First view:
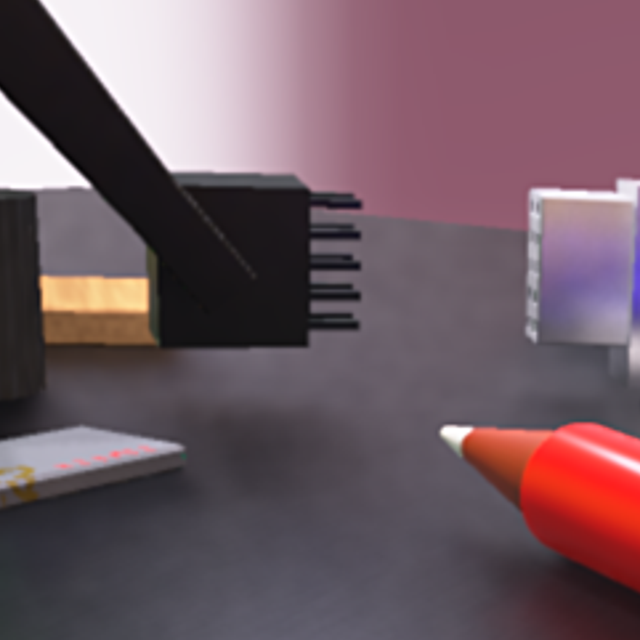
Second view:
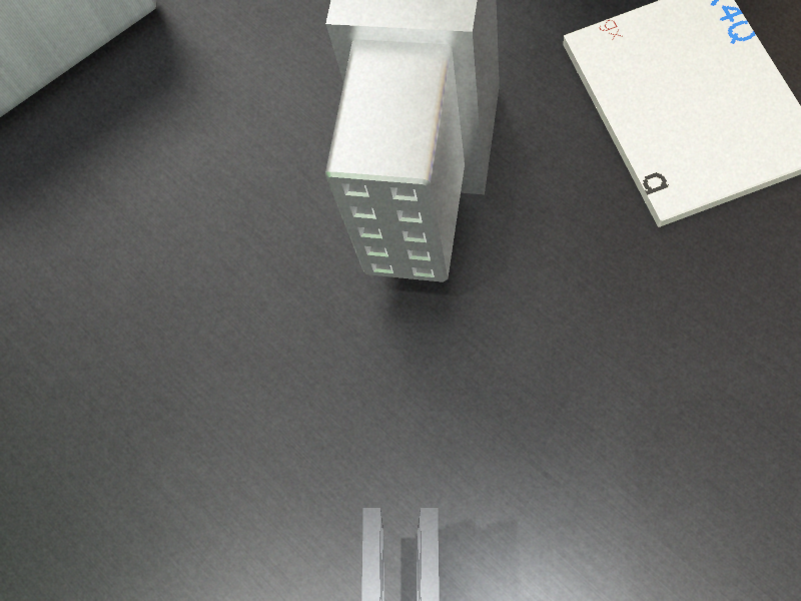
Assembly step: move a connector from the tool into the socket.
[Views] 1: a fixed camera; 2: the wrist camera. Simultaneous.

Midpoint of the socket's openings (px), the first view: (533, 266)
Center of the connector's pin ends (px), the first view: (356, 261)
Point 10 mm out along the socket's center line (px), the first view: (477, 264)
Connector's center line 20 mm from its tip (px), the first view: (235, 260)
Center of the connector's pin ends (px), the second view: (400, 524)
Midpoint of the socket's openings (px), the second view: (392, 234)
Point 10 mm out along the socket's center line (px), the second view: (377, 317)
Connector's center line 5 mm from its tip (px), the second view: (400, 576)
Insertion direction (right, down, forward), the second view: [0.15, -0.93, 0.35]
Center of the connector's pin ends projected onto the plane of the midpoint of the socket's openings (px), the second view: (443, 238)
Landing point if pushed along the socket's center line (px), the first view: (539, 268)
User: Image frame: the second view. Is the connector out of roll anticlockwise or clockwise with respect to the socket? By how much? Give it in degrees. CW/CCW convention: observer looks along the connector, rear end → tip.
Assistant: 7° clockwise
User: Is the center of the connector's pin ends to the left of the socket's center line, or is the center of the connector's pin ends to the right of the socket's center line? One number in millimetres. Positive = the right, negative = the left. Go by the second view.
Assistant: +5.8
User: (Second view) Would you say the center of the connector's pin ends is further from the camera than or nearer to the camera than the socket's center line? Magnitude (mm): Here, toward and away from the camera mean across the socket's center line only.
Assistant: 1.4 mm nearer
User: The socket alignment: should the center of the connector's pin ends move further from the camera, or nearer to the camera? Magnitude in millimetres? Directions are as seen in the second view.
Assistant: 1.4 mm further
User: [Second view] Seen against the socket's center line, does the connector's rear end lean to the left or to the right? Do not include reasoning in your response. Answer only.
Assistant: Right
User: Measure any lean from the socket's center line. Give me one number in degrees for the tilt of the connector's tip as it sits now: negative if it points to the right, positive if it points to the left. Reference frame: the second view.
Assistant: +9°
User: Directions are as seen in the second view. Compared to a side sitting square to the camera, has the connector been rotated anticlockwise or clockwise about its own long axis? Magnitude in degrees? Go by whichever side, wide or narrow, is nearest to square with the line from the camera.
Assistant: 0°
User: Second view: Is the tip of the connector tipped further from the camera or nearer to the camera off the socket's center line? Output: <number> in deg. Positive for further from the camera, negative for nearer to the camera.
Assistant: +1
